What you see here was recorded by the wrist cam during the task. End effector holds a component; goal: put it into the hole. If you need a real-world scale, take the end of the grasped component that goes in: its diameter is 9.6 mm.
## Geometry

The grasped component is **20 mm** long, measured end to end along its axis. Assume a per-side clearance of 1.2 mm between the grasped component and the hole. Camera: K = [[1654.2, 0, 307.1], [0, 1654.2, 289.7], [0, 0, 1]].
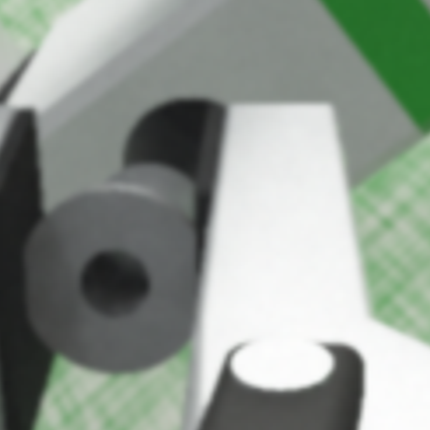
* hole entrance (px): (192, 164)
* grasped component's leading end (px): (149, 223)
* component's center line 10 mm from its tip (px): (133, 251)
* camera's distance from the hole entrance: 14.2 cm
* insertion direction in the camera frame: [0.01, -0.40, 0.92]
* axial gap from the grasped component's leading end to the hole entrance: 11.9 mm
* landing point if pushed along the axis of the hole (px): (163, 173)
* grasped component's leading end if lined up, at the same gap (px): (181, 215)
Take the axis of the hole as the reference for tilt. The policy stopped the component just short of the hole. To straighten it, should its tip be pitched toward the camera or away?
Its tip should be pitched toward the camera.
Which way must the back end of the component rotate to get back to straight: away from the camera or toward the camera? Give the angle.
Away from the camera, 9.0°
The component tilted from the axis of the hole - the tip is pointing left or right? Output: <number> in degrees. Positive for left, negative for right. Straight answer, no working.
-3.3
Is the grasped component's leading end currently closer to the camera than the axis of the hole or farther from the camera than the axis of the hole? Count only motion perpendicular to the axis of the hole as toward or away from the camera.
farther
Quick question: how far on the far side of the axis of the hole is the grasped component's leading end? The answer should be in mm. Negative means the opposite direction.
1.4
